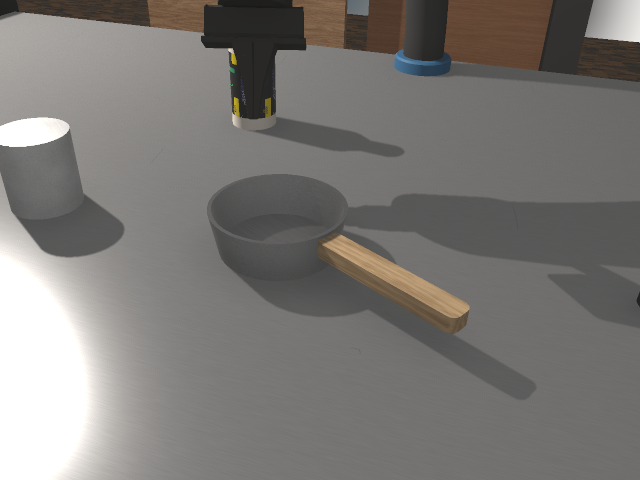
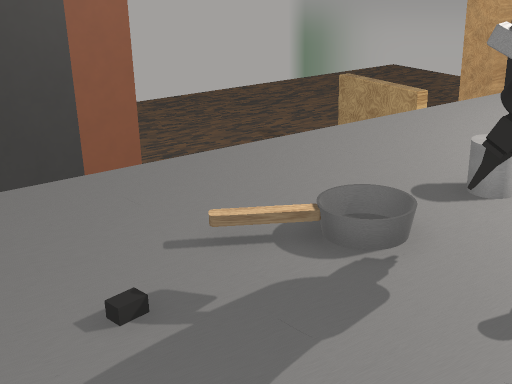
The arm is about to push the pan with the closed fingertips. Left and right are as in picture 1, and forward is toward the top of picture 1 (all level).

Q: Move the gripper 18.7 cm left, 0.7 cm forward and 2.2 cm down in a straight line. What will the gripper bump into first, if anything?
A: Nothing
